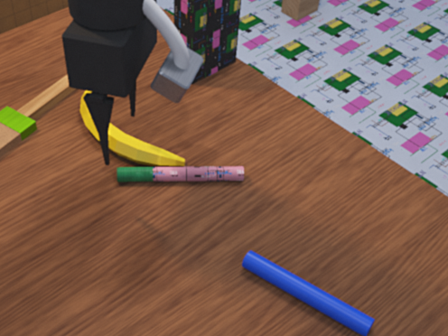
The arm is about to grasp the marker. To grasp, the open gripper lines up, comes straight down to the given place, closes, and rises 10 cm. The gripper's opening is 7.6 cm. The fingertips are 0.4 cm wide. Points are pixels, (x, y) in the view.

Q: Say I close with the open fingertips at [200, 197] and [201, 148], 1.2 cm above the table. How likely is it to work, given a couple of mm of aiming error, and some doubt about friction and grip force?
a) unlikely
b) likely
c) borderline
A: c
